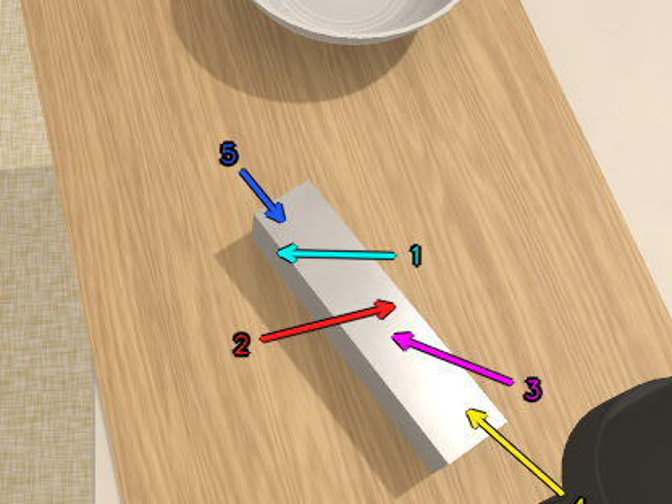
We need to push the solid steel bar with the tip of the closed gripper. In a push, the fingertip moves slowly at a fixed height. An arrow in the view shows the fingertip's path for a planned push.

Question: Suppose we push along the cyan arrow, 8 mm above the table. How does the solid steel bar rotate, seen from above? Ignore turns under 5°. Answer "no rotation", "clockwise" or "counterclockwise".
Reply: counterclockwise
